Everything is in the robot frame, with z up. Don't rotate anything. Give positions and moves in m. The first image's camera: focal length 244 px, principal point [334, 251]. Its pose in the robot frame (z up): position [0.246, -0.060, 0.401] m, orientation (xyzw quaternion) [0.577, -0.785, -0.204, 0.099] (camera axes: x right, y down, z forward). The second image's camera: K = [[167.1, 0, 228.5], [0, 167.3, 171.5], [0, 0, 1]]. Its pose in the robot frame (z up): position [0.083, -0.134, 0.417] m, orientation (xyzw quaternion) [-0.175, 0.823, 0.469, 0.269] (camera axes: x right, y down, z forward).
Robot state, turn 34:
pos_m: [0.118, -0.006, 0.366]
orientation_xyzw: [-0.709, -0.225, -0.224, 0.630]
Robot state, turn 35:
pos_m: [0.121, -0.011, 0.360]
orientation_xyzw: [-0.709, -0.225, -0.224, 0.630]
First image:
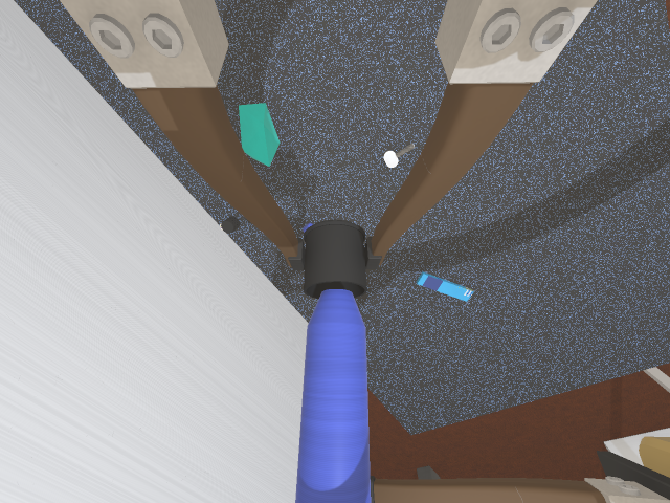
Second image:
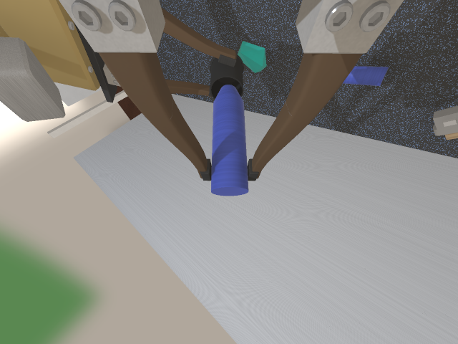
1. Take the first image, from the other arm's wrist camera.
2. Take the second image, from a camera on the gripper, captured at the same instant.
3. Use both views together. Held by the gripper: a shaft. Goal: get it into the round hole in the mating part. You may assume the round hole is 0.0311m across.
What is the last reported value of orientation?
[-0.709, -0.225, -0.224, 0.630]

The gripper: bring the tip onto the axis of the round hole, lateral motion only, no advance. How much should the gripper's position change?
[0.001, 0.000, 0.001]

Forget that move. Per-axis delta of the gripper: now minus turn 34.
[0.003, -0.005, -0.006]
